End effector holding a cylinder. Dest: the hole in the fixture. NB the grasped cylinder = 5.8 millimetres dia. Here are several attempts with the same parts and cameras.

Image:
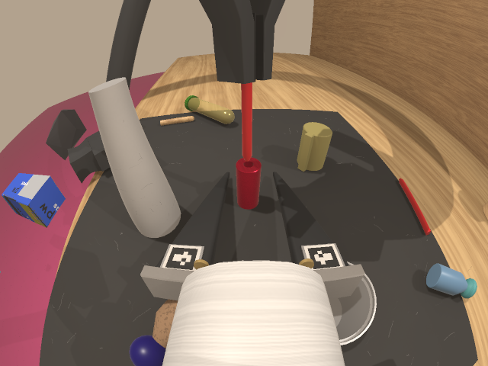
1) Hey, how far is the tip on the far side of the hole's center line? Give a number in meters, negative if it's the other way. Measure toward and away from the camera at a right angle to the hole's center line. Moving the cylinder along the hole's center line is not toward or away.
0.0007

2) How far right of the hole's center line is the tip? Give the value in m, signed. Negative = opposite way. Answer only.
-0.0010

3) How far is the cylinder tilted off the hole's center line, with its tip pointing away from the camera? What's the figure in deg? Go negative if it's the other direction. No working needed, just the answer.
-6

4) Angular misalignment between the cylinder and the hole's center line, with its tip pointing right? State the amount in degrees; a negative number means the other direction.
1

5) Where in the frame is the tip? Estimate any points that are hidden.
(247, 160)

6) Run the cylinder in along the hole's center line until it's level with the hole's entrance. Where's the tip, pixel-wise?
(247, 163)

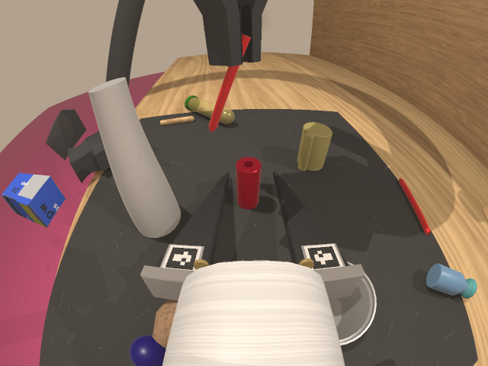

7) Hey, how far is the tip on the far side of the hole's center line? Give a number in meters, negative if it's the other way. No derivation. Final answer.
0.0249

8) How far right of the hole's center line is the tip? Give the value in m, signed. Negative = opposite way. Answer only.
-0.0229

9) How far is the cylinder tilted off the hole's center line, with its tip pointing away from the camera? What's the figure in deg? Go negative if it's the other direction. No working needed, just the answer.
5

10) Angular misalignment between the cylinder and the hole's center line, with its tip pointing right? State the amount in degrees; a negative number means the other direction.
-20

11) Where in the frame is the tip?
(211, 130)

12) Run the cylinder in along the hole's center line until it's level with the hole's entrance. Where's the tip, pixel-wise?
(213, 144)

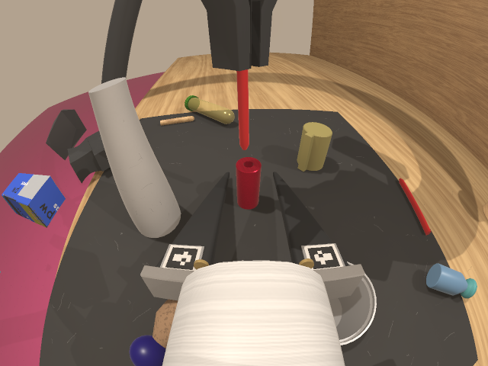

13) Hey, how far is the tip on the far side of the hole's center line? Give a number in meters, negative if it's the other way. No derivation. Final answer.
0.0025

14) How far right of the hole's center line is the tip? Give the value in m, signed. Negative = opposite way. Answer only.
-0.0026

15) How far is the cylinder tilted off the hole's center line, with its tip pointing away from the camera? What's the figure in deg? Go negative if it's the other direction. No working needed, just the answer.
-5

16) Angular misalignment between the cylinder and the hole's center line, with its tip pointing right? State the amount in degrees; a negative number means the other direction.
1

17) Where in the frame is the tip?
(244, 148)

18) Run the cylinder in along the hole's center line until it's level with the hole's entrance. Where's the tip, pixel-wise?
(244, 161)

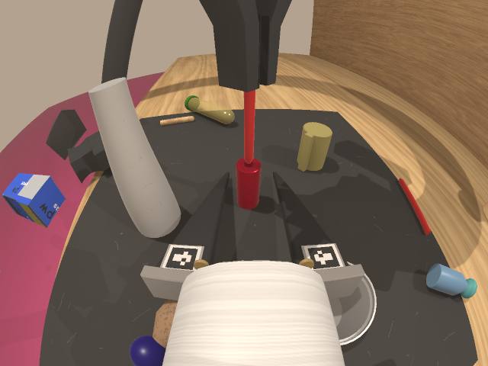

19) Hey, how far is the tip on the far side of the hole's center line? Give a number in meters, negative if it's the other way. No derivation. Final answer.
0.0000

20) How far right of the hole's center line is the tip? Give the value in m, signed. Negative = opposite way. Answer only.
0.0000

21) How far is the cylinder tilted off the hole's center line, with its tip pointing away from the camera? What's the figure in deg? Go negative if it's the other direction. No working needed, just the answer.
0

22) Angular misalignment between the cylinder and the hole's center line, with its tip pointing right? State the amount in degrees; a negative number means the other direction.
0

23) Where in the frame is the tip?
(248, 162)

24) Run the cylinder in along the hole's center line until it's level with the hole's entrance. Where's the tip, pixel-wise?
(248, 164)

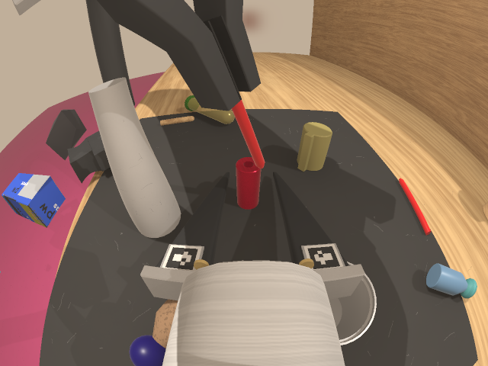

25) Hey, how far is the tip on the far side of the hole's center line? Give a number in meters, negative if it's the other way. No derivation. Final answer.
-0.0056

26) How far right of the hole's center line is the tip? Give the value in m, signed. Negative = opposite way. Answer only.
0.0079

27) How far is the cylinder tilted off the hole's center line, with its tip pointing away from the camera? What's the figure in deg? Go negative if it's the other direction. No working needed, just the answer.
9

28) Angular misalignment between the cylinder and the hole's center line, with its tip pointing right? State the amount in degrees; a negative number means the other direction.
18

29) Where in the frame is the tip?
(261, 166)

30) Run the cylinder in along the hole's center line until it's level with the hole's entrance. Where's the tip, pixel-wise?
(261, 170)

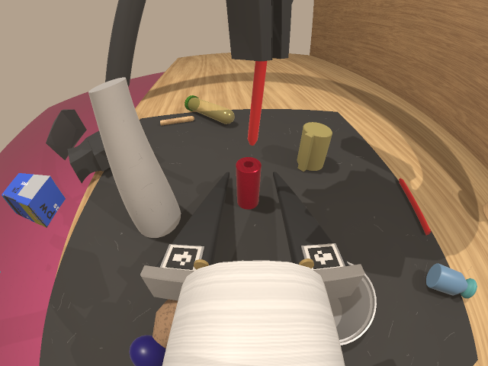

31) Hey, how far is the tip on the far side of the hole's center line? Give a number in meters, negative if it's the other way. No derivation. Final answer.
0.0003

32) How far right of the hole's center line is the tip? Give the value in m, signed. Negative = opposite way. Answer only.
0.0018

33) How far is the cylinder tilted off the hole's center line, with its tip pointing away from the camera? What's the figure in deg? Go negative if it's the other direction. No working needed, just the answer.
-5

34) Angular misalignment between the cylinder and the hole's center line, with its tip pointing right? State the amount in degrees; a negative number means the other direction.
-4

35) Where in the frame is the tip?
(252, 144)

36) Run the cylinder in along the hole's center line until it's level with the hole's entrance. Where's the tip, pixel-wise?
(251, 163)

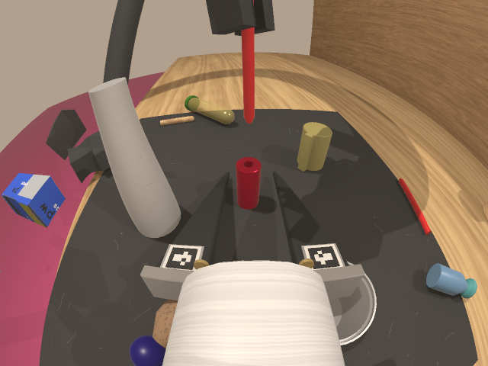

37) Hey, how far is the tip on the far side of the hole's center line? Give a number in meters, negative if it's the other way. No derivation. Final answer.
0.0022

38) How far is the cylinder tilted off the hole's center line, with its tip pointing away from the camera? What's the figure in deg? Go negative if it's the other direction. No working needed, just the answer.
2

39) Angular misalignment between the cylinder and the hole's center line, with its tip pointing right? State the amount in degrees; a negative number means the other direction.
1

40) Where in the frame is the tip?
(249, 122)

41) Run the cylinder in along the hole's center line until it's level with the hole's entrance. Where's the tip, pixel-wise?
(248, 162)

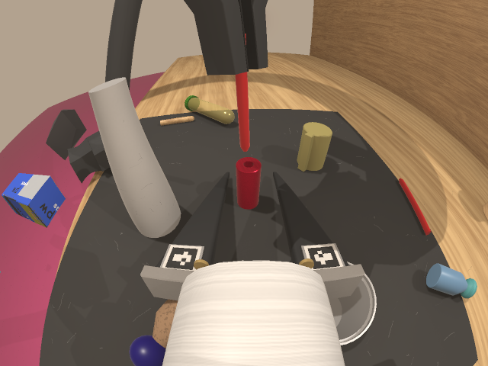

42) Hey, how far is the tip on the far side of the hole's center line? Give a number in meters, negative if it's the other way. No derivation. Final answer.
0.0018

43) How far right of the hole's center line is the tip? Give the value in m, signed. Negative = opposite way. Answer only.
-0.0021

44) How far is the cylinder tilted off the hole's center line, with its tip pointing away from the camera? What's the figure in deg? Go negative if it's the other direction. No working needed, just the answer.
5

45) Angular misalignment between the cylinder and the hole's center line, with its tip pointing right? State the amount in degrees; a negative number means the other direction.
2

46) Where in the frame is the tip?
(245, 150)

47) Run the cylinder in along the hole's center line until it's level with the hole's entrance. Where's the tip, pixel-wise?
(245, 162)
